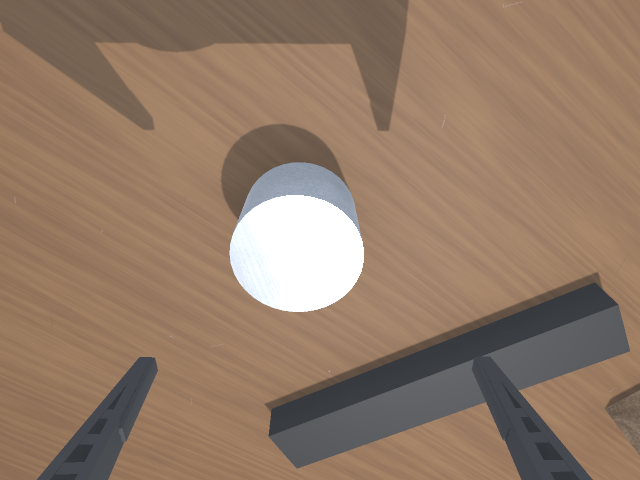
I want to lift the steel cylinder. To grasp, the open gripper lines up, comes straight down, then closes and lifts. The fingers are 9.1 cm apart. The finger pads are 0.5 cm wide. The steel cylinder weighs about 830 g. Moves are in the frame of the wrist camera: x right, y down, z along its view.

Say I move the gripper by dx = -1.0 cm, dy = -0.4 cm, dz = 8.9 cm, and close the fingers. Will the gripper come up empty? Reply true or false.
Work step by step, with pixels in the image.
Open fingertips: [205, 304] and [389, 303]
Their height above the table: 2.6 cm
Way in: clear.
Between the pads: nothing. They close 0.6 cm to the side of it.
Answer: true
